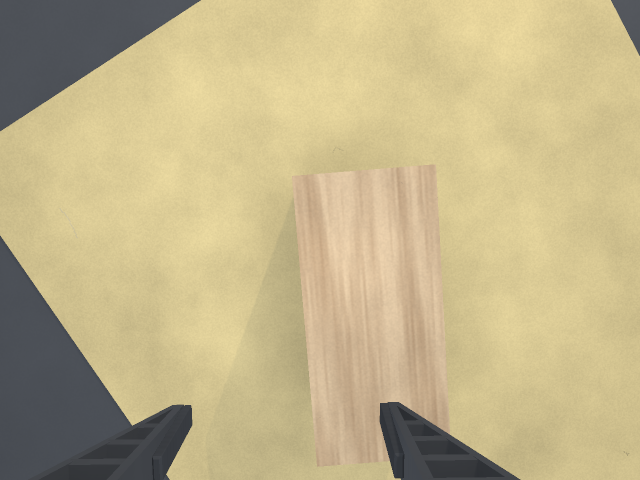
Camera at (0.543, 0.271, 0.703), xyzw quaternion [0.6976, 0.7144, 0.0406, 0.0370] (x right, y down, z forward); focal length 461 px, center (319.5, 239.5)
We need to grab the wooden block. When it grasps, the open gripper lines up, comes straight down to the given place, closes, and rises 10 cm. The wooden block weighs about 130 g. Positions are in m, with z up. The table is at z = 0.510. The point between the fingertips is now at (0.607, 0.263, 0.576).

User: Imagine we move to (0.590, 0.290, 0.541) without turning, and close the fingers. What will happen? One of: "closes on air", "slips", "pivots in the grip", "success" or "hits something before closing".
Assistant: success

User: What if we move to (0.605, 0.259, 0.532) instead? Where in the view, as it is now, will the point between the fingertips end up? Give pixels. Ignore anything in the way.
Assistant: (283, 353)

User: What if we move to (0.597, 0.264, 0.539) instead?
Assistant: (295, 337)
